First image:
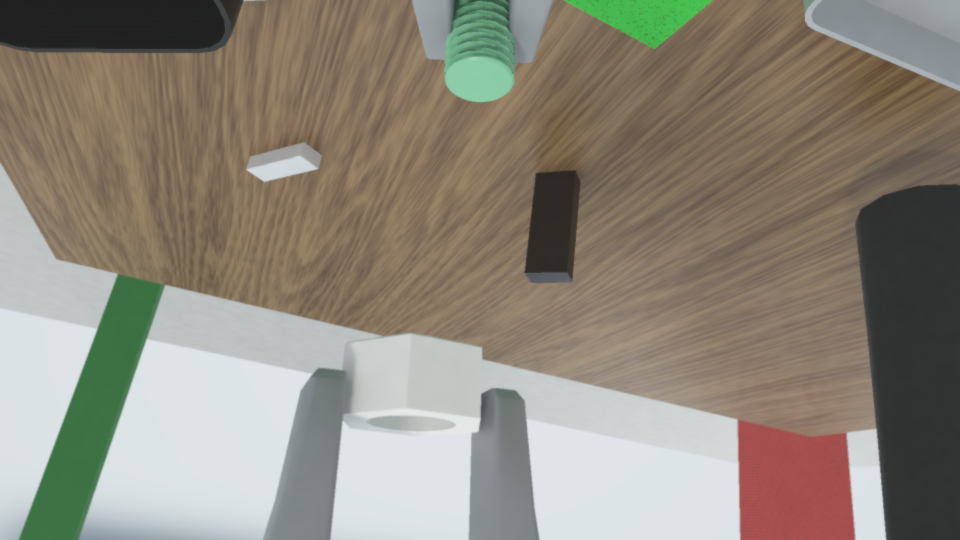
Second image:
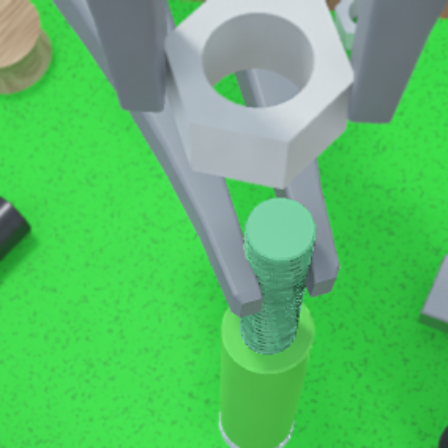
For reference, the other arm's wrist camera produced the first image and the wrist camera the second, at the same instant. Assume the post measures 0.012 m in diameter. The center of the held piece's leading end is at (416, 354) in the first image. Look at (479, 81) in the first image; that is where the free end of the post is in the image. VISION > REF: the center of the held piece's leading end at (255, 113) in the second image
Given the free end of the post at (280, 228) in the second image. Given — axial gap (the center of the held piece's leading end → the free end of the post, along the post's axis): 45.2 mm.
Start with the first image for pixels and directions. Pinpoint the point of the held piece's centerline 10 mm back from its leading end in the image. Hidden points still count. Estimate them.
(411, 422)
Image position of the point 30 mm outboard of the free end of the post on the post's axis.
(474, 246)
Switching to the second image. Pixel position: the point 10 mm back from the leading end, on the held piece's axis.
(258, 60)
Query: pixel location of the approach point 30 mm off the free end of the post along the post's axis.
(294, 125)
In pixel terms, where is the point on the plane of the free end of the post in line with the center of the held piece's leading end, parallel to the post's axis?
(244, 273)
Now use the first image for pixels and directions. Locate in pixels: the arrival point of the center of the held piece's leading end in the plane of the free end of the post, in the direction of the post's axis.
(432, 102)
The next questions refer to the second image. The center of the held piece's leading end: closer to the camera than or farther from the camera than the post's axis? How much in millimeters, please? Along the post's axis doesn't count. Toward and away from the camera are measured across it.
closer, 9 mm
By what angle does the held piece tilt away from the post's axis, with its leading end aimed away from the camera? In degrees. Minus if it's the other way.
-1
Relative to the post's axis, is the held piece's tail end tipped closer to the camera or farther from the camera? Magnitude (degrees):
farther, 1°
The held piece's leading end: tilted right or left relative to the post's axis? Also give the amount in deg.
0°
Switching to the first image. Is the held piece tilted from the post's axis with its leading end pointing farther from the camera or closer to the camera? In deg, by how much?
farther, 1°
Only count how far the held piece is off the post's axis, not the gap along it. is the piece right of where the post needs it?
no
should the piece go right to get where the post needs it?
yes
